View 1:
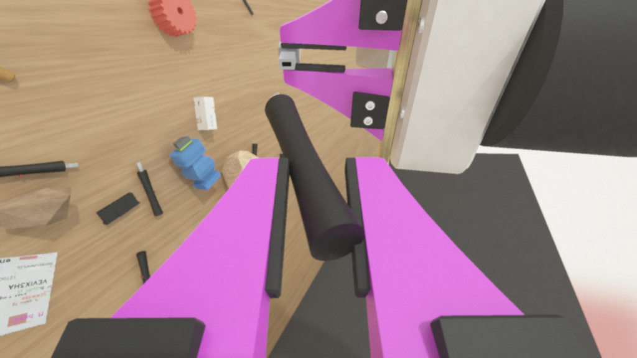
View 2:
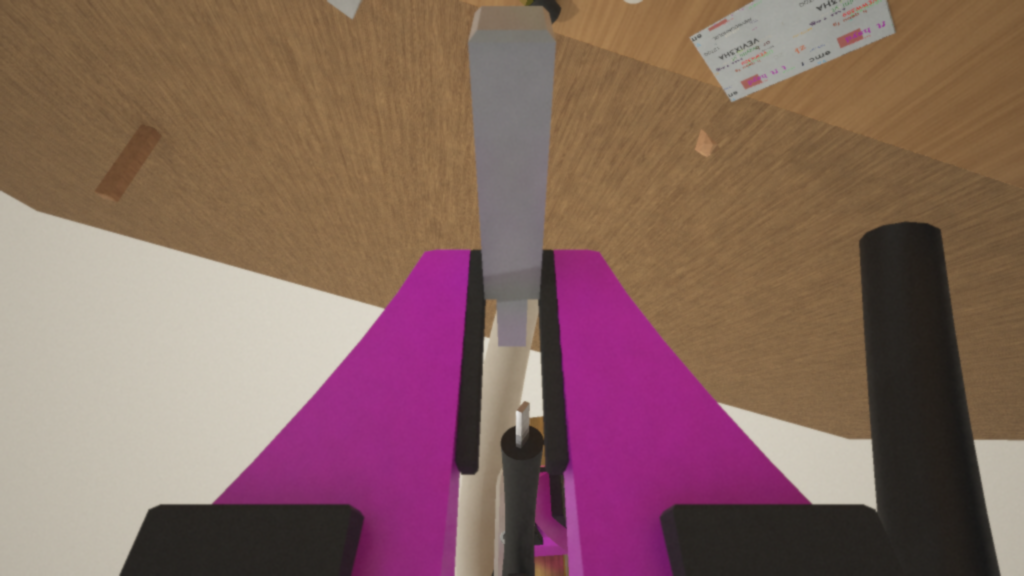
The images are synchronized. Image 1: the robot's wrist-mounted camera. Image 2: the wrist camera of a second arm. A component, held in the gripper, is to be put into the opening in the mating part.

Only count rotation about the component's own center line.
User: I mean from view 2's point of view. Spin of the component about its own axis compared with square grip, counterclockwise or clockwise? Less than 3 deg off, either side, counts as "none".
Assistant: Clockwise
